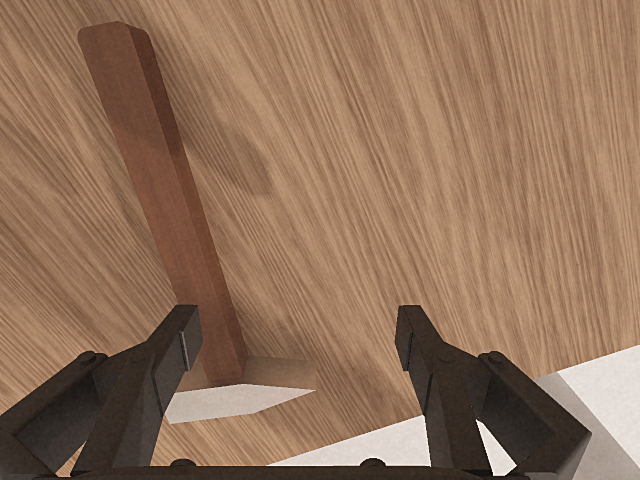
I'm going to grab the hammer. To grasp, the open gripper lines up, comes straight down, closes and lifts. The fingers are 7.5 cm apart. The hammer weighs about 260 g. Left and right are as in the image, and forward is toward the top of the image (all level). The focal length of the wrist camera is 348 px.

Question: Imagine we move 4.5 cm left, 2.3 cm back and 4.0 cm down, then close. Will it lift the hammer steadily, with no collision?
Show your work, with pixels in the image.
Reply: Open fingertips: (143, 312) and (289, 312)
Their height above the table: 0.6 cm
Way in: clear.
The fingers overlap it by 0.9 cm from their tips.
Width at the pads: 2.1 cm
Once gripped, the pads press on it head-on.
Weight: about 260 g
Center of mass: (223, 371), 3.5 cm horizontally from the middle of where it's gripped
The pads can hold that.
Answer: Yes.
